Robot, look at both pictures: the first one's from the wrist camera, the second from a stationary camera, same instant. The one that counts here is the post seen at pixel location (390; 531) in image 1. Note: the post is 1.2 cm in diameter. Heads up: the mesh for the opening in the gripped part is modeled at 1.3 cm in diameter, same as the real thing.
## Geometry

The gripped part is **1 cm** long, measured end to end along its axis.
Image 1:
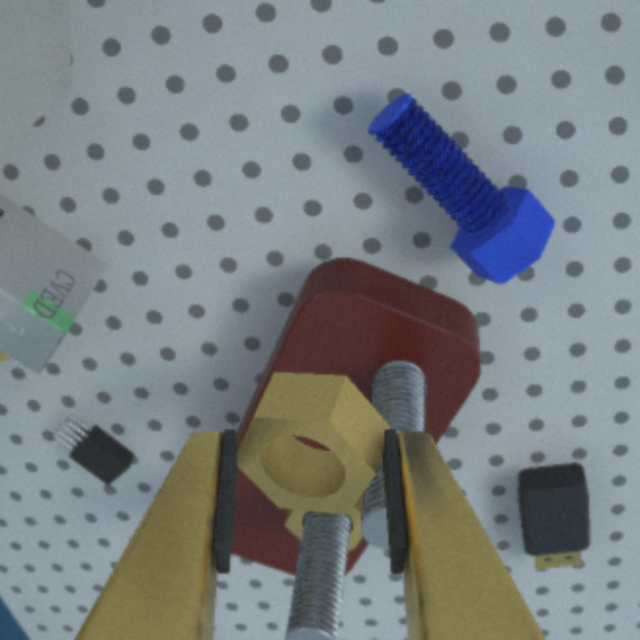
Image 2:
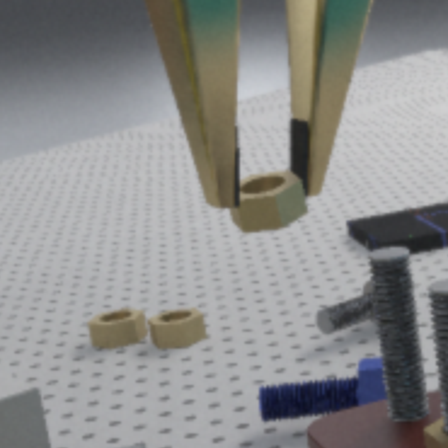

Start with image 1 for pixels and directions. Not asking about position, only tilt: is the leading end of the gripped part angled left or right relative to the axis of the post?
Right
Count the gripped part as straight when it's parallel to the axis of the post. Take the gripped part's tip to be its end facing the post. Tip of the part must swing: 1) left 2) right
1
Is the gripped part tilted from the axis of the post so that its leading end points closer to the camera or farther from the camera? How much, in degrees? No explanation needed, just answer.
Closer, 5°
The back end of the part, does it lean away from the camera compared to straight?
Yes
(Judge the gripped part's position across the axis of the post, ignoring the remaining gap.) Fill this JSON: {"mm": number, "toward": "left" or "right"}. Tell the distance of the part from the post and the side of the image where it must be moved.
{"mm": 13.9, "toward": "right"}
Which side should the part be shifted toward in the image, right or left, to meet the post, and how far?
Right, 13.9 mm
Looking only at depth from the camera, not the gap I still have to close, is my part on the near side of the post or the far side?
It's on the near side.
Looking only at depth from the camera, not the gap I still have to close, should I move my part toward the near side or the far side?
Toward the far side.
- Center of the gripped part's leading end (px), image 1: (320, 420)
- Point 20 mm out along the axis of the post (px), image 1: (384, 615)
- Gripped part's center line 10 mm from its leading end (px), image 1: (302, 466)
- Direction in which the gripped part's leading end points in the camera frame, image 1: [0.27, -0.69, 0.67]
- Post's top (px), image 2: (388, 252)
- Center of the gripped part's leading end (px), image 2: (270, 218)
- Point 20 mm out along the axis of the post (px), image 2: (379, 180)
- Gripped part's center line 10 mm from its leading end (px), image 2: (262, 185)
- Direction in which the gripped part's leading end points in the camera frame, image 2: [0.15, 0.90, 0.40]
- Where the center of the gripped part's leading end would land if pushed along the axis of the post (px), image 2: (275, 251)
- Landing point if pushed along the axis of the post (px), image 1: (327, 382)
